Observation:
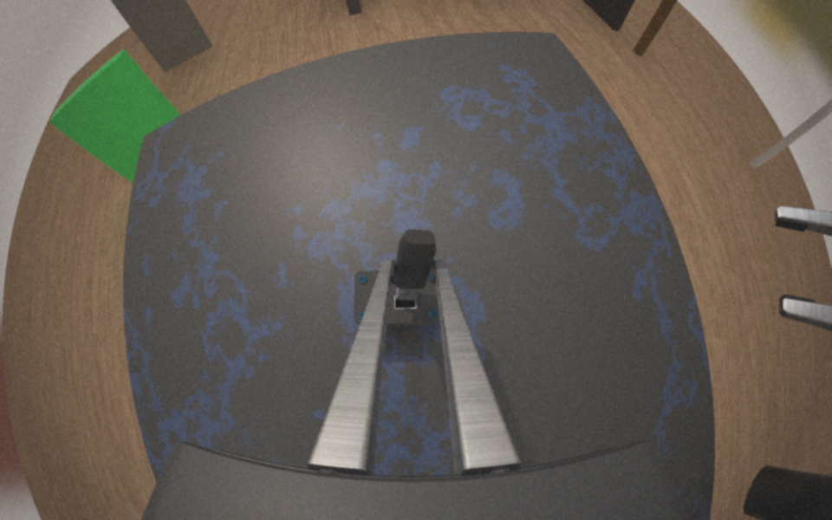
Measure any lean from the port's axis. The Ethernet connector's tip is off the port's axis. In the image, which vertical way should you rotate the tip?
Up
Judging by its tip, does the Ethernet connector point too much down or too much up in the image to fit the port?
down
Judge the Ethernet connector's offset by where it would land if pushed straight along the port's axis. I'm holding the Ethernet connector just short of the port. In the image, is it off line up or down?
up
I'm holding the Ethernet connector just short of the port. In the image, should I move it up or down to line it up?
down
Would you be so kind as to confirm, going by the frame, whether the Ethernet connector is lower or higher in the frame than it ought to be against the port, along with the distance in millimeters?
Higher, 4 mm
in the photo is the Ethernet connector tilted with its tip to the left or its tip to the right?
left
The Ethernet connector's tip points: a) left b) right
a
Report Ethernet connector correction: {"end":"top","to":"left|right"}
{"end":"top","to":"left"}
